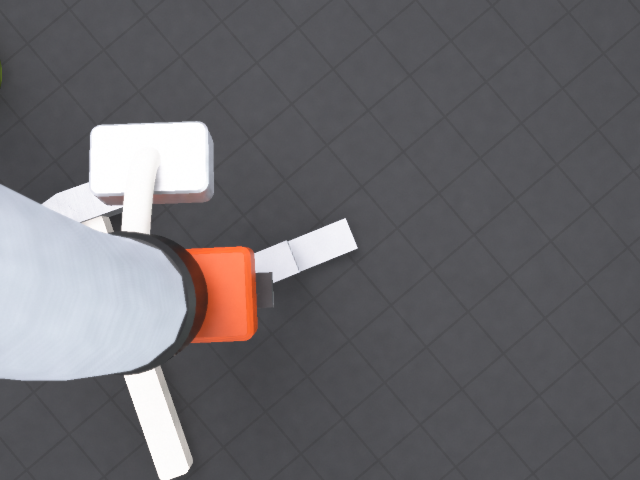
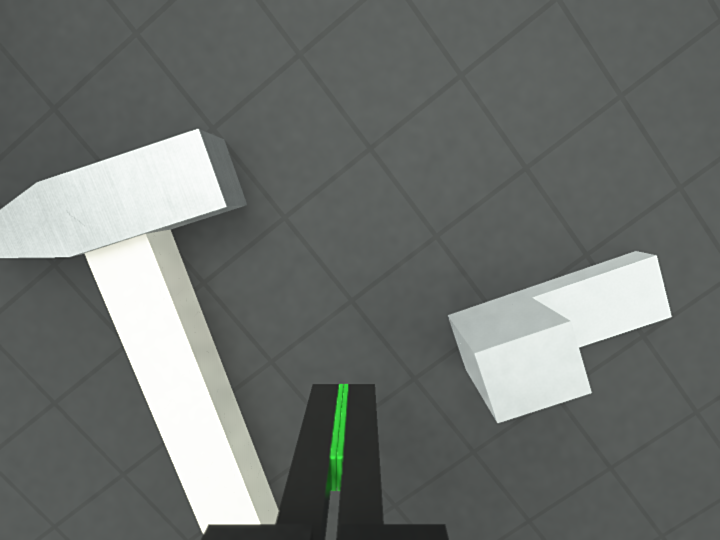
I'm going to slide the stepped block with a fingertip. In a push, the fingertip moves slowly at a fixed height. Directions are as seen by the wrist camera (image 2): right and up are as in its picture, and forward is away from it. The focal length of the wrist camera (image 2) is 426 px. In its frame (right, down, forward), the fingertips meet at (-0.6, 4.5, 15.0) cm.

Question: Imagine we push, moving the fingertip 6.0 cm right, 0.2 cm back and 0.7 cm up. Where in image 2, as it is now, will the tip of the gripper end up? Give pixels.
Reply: (514, 377)

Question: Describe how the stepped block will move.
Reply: It slides, and turns counterclockwise by about 10° (seen from above).

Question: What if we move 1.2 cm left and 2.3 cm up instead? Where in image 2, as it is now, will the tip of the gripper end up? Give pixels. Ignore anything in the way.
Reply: (309, 331)
